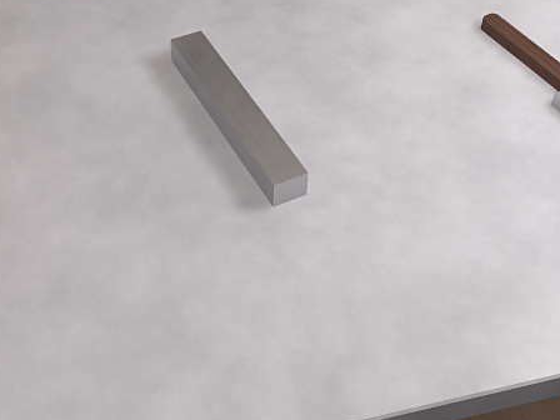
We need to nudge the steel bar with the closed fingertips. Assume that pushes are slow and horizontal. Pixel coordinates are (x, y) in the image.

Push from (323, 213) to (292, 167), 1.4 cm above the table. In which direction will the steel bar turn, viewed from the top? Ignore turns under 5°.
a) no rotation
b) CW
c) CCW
a
